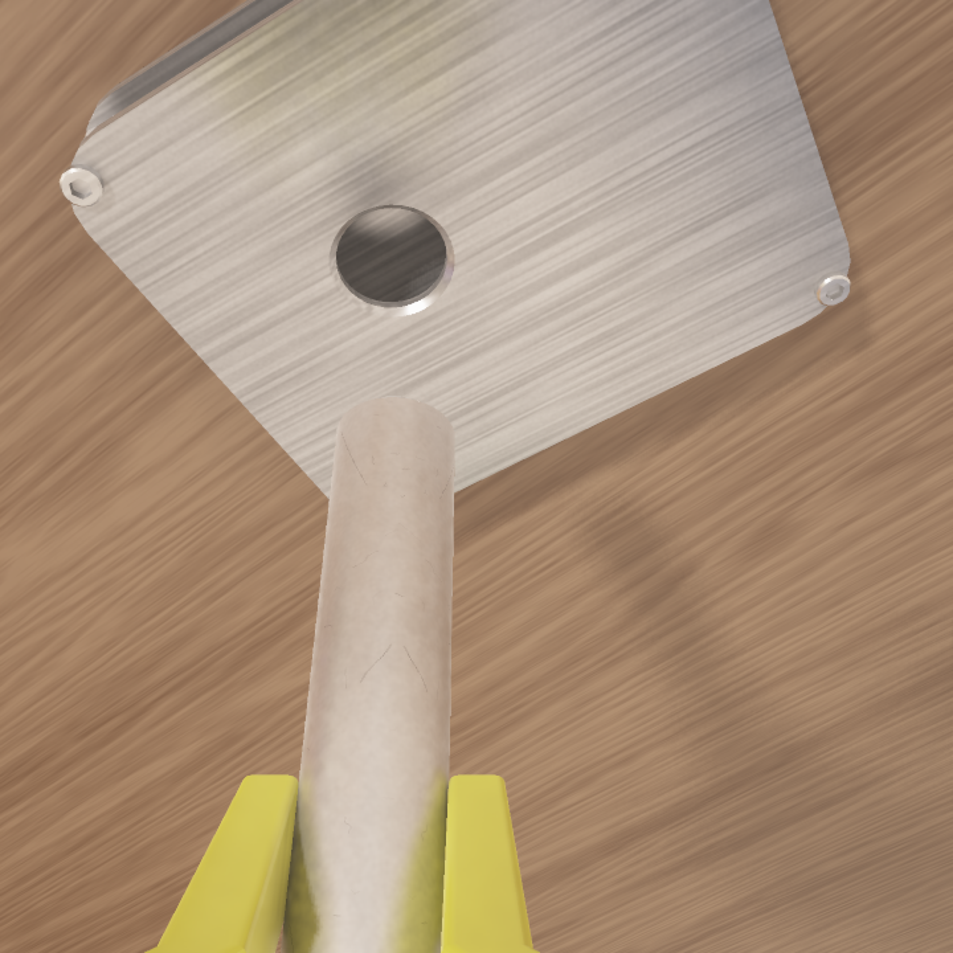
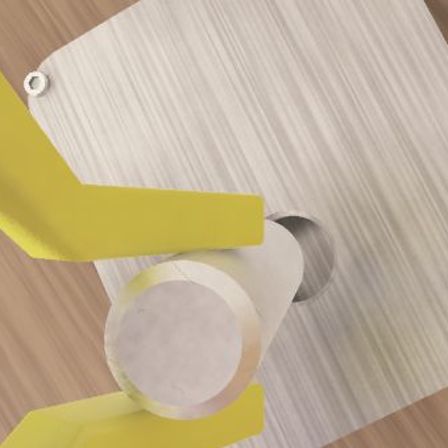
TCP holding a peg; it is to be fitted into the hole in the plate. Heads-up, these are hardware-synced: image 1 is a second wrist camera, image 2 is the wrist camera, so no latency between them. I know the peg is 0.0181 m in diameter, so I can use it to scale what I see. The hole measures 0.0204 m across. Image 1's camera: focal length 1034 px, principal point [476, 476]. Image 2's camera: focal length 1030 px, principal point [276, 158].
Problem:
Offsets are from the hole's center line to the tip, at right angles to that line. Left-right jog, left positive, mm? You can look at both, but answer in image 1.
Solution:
-2 mm
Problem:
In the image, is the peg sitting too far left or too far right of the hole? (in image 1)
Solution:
Left
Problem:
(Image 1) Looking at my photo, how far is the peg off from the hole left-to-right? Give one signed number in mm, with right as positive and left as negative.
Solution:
-2 mm
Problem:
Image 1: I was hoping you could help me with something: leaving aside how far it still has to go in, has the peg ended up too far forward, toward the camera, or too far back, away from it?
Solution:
back
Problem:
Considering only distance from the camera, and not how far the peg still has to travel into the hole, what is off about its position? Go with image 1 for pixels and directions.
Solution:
It is too far from the camera
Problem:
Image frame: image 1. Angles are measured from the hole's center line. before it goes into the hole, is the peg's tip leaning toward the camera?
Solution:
yes
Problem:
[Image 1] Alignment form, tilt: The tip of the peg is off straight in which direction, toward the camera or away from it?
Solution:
The tip is off straight by 11° toward the camera.
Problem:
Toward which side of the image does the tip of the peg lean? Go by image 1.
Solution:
Right
